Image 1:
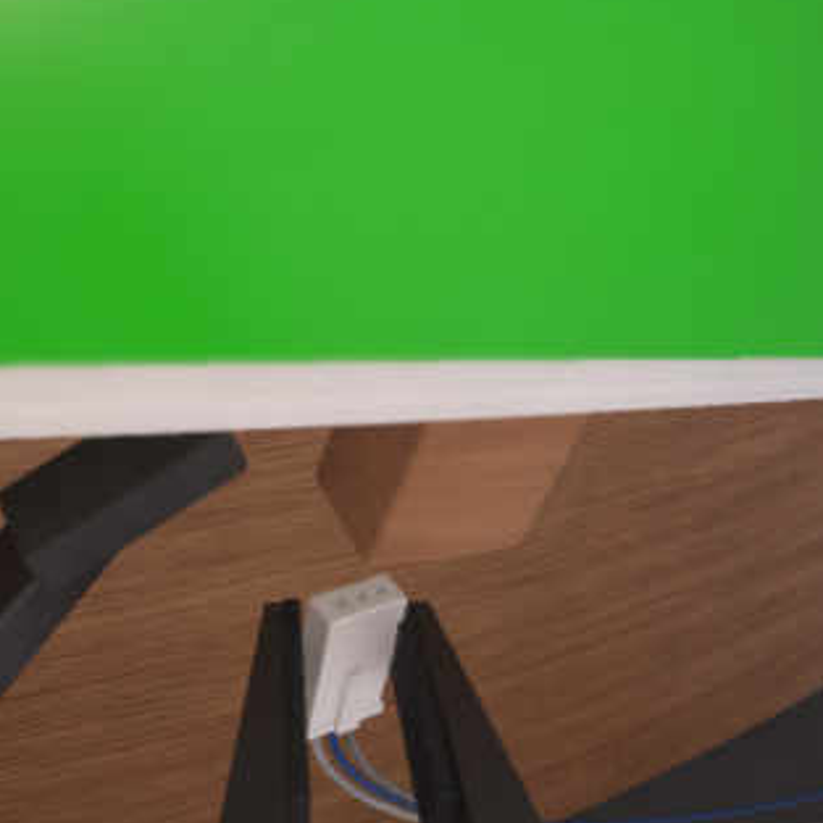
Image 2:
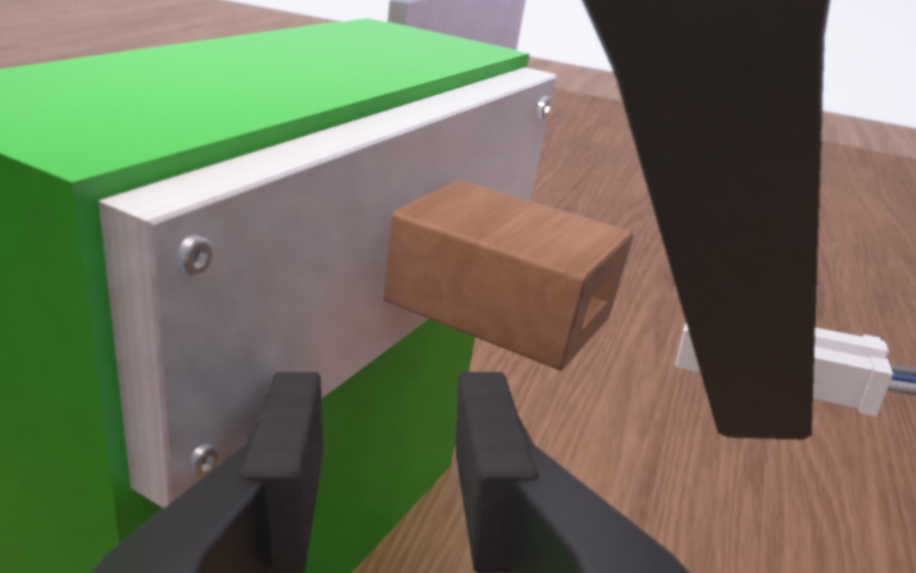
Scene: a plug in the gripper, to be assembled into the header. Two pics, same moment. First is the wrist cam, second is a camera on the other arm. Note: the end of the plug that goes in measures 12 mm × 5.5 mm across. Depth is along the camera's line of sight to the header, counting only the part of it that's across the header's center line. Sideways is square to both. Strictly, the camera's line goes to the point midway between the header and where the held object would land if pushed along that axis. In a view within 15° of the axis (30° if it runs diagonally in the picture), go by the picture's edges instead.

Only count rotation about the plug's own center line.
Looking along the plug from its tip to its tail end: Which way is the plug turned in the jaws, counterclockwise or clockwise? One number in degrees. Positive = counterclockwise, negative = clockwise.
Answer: 28

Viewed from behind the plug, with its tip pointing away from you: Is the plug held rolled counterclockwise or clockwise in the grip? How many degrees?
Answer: 28° clockwise

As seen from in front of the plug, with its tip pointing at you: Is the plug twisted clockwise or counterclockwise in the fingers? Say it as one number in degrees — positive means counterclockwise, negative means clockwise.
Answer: 28

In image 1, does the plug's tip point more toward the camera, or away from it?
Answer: Toward

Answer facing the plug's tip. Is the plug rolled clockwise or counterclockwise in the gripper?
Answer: Counterclockwise
